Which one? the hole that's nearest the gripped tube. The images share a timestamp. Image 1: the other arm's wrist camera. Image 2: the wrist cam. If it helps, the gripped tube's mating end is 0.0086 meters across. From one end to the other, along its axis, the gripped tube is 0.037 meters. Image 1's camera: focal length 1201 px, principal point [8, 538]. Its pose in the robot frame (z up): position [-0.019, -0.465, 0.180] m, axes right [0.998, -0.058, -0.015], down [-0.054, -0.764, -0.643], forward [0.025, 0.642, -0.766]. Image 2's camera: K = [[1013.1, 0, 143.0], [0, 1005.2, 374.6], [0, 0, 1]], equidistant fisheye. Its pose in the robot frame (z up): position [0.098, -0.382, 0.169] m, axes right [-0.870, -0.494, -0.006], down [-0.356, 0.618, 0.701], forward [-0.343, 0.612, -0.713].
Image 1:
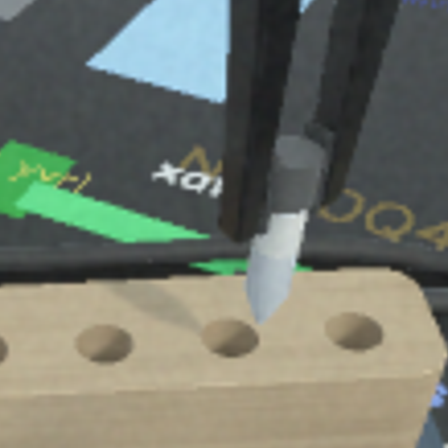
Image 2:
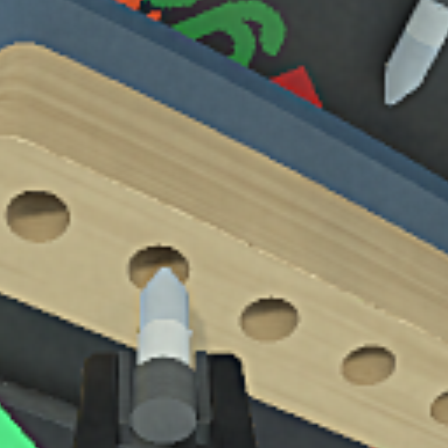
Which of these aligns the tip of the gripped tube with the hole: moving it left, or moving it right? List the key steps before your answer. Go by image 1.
Leading end at [260, 320], hole at [229, 337]
Gap along the axis ≈ 10.9 mm
Pushed straight in, it lands at [252, 362]
Its miss has a component of 26.9 px right
Scale that way ≈ 4.94 px/mm
Offset = 26.9 / 4.94 = 5.4 mm
Answer: left

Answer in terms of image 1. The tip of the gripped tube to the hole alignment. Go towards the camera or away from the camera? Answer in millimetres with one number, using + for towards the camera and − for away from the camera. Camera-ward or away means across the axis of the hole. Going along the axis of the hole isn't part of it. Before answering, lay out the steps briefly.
Image 1: leading end at [260, 320], hole at [229, 337]
Image 2: leading end at [164, 271], hole at [158, 270]
Let g be the gap along the axis, d the offset away from image 1's camera, and s the offset to the right in image 1
s ≈ 5.4 mm
In image 1 it looks 4.1 mm out along the axis: 0.77 g + 0.64 d - 0.01 s = 4.1
In image 2 it looks 1.2 mm across the axis (right is positive): -0.74 d - 0.68 s = 1.2
Solving: g = 10.9 mm, d = -6.6 mm
Answer: -6.6

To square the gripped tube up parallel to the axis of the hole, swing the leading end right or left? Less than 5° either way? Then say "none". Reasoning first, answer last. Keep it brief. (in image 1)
Leading end at [260, 320]
30 mm back along its center line: [287, 187]
If it were straight, that would be at [285, 188]
The difference has a component of 1.9 px right
At about 5.74 px/mm, that's 1.9 / 5.74 = 0.3 mm
Its back end leans asin(0.3 / 30) = 1° that way, so its leading end points left
Answer: none
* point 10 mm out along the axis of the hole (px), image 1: [235, 299]
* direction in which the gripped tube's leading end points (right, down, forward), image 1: [0.00, 0.65, 0.76]
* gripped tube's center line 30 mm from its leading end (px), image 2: [163, 388]
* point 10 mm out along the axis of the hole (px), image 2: [158, 303]
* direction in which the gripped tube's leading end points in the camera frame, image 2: [0.02, -0.70, 0.71]
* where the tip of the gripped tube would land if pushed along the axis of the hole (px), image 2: [164, 235]

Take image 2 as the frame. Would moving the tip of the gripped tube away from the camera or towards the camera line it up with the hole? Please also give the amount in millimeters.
away, 8.5 mm

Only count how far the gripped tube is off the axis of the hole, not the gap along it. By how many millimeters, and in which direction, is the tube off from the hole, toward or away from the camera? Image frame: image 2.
8.5 mm toward the camera
